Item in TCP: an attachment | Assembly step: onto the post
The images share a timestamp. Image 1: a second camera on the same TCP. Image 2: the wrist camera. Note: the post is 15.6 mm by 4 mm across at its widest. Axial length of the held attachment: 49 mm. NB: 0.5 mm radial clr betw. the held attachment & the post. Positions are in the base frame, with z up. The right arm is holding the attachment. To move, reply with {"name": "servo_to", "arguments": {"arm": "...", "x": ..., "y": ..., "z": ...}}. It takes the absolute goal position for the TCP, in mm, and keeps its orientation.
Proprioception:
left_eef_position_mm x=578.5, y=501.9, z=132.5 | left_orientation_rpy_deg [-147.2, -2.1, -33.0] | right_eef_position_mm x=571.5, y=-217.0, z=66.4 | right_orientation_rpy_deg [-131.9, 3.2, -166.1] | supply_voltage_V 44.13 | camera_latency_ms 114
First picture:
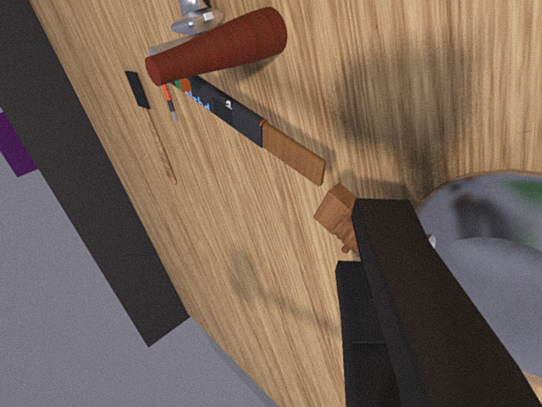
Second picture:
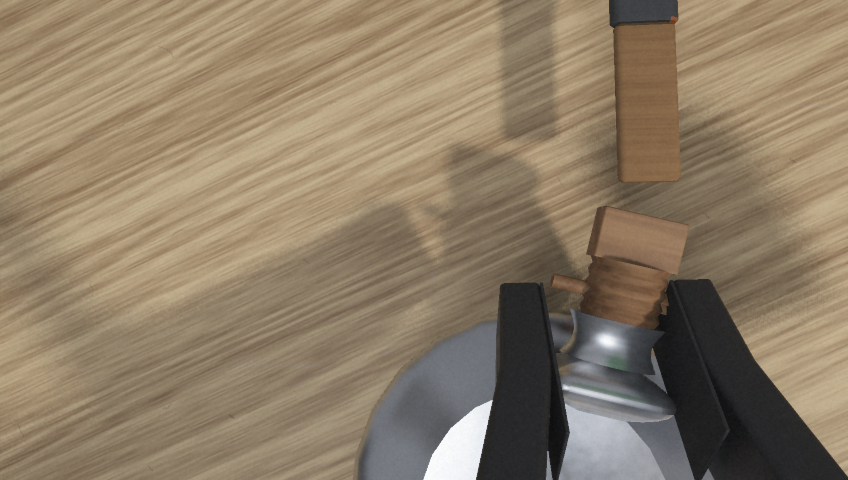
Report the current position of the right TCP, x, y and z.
x=571.5, y=-217.0, z=66.4
